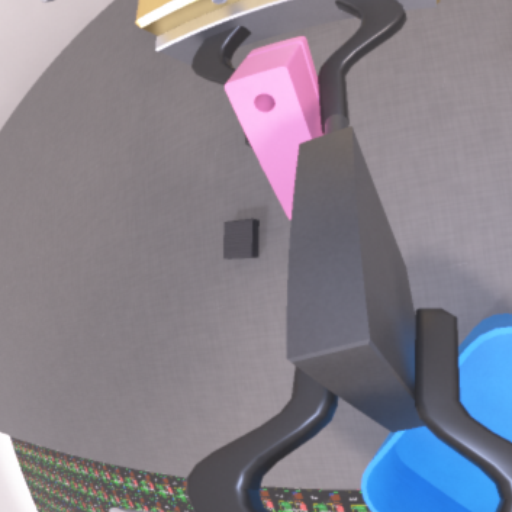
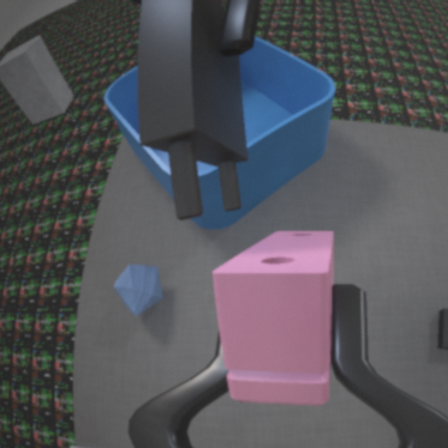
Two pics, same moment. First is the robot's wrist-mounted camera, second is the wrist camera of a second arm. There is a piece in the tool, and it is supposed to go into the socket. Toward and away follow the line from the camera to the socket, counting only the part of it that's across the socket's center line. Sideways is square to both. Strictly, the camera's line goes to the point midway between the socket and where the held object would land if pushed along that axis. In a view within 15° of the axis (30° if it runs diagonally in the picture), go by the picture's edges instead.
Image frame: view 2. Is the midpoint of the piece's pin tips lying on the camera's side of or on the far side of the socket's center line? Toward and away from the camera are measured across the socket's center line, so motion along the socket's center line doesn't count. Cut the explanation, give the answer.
far side

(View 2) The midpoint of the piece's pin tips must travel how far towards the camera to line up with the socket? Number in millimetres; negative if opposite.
11

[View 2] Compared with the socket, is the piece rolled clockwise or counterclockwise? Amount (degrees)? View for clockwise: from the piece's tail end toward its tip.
counterclockwise, 5°

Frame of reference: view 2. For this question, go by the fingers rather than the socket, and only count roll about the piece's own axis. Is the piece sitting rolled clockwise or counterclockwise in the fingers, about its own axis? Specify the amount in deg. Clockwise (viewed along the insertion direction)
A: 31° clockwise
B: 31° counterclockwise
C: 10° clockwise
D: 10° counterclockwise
D

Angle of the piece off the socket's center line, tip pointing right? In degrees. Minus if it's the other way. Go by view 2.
7
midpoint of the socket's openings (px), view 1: [286, 154]
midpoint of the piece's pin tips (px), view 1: [358, 175]
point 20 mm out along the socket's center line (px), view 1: [270, 204]
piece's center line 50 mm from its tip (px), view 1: [376, 348]
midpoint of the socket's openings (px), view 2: [292, 244]
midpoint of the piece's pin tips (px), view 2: [216, 213]
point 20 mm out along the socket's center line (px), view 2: [292, 153]
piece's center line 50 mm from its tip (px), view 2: [201, 35]
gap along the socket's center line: 7 mm
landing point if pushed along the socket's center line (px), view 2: [217, 241]
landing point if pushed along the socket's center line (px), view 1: [360, 159]

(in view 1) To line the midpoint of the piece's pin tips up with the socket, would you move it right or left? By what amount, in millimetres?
left, 21 mm
